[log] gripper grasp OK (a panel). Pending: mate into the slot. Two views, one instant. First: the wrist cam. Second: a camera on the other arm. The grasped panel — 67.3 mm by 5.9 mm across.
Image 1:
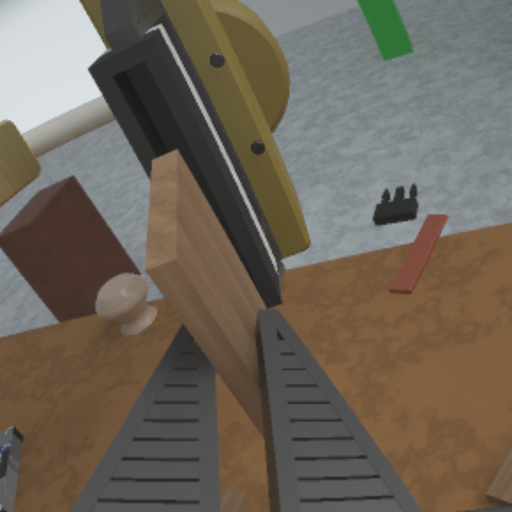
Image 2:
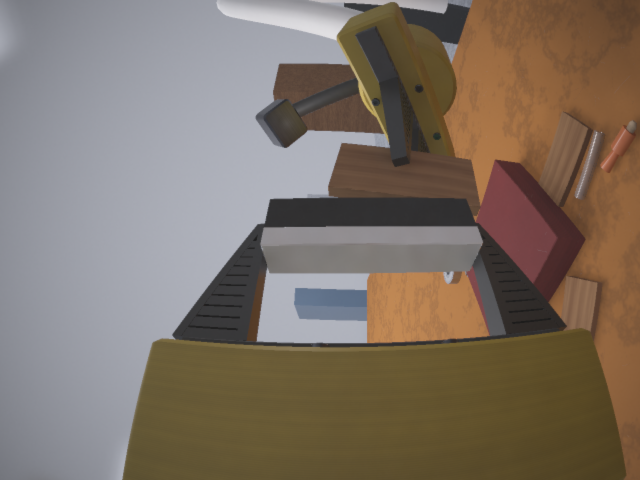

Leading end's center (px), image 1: (228, 263)
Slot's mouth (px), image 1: (194, 193)
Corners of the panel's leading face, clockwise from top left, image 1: (152, 159), (177, 148), (285, 342), (265, 349)
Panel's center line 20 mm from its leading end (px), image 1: (234, 322)
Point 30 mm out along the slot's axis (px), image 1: (189, 253)
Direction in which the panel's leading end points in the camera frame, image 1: [0.03, -0.75, 0.66]
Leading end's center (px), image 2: (404, 200)
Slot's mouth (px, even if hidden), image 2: (369, 213)
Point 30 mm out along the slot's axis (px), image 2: (364, 169)
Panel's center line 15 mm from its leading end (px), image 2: (405, 179)
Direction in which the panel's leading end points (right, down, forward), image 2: [-0.20, 0.76, -0.62]
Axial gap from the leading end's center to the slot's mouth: 9.9 mm
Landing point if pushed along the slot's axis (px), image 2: (408, 216)
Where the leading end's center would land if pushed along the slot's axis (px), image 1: (228, 243)
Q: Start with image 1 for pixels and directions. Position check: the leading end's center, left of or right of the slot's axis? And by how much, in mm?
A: 8.6 mm right
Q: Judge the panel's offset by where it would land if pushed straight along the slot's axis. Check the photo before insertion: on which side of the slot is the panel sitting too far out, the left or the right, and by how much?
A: The right, 8.6 mm
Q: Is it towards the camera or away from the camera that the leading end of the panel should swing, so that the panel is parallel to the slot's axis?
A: Away
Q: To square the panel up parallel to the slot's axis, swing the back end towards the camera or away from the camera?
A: Towards
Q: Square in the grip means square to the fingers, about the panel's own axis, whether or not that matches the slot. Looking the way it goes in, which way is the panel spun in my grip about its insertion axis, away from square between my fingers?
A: Counterclockwise
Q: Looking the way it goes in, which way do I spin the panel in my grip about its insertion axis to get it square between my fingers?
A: Clockwise
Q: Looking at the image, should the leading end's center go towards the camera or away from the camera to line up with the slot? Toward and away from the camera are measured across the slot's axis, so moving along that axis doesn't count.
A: Towards
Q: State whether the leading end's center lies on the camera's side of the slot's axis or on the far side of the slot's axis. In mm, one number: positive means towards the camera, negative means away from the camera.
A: -13.7
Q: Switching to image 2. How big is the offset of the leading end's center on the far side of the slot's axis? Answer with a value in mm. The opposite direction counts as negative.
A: +5.3
